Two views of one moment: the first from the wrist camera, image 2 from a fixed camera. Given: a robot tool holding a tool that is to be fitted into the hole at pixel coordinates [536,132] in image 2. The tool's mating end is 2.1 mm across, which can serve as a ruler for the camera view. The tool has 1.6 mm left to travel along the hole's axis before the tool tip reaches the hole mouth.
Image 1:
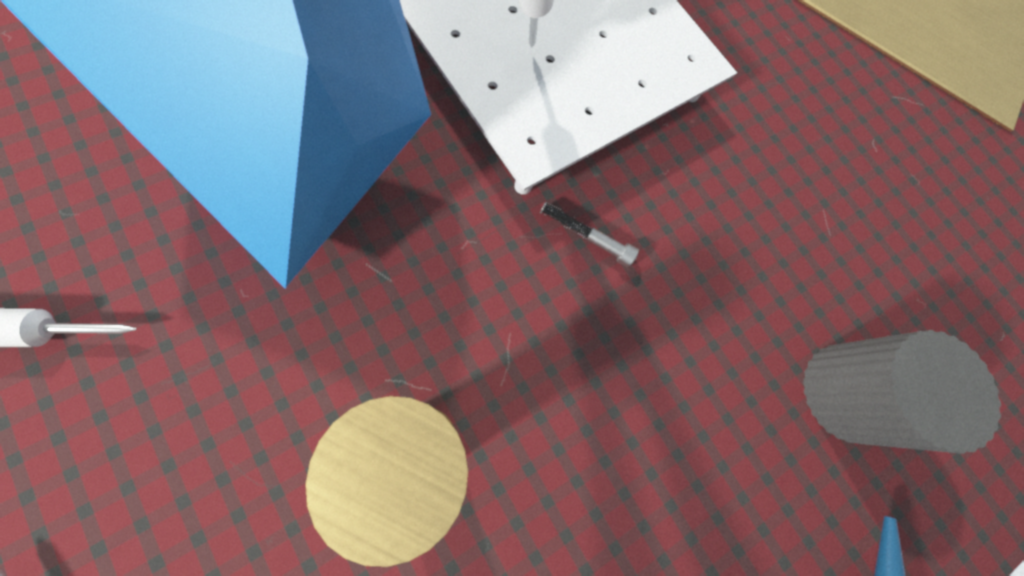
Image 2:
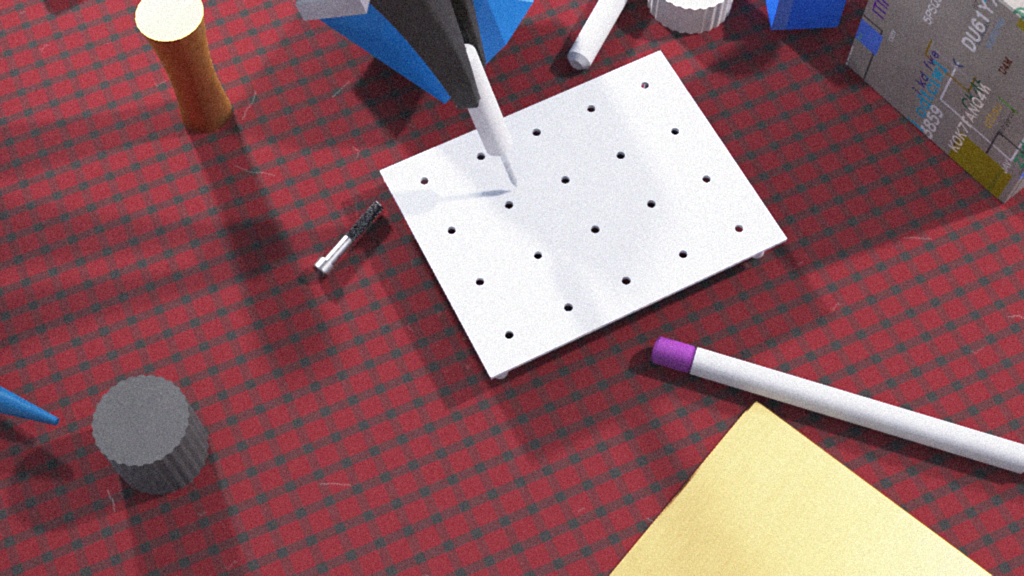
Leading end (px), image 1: [531, 47]
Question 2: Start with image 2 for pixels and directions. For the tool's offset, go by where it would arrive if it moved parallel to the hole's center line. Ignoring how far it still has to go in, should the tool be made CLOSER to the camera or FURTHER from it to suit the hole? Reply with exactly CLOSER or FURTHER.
FURTHER
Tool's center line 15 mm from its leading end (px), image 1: [534, 15]
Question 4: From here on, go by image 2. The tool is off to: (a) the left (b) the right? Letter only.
a
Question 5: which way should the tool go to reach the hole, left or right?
right
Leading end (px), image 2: [516, 187]
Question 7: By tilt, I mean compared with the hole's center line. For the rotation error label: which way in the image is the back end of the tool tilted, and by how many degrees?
Left, 14°
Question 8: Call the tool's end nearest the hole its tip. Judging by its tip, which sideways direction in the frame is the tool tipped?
Right
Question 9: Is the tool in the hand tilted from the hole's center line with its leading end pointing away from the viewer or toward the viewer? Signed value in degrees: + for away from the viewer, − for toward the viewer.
-8
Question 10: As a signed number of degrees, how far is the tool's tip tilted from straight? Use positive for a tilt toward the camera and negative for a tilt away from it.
+8°
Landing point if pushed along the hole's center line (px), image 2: [516, 189]
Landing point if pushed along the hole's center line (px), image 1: [530, 52]
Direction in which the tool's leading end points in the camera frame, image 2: [0.26, 0.55, 0.79]
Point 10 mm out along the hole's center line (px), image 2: [536, 115]
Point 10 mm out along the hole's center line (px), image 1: [455, 2]
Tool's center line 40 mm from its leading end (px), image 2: [481, 103]
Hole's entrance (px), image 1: [455, 33]
